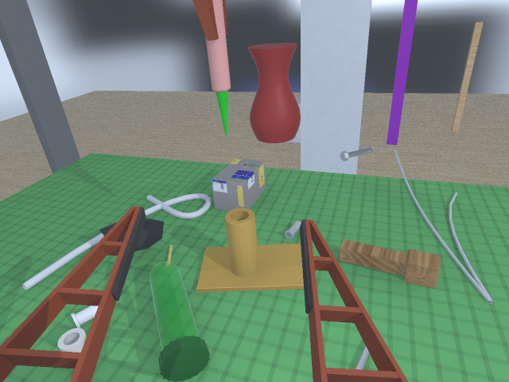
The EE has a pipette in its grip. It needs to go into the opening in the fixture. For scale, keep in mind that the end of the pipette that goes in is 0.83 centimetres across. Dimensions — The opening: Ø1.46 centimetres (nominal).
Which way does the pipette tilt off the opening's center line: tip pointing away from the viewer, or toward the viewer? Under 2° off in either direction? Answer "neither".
neither

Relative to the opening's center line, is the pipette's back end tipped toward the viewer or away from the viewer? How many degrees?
0.0°

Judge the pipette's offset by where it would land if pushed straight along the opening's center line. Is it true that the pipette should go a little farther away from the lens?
Yes

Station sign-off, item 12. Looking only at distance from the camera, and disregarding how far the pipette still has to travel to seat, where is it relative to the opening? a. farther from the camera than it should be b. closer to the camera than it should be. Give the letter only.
b
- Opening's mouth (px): x=239, y=215
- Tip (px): x=226, y=135
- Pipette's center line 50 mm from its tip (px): x=217, y=55
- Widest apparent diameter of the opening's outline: 18 px
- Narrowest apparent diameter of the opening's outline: 10 px
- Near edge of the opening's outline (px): x=240, y=220
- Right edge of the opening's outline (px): x=248, y=214
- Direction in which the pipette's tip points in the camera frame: [0.07, 0.88, 0.48]
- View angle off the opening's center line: 57.5°
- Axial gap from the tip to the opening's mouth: 69.6 mm
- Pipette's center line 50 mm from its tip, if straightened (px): x=217, y=55
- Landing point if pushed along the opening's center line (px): x=236, y=222
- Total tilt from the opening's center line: 0.0°
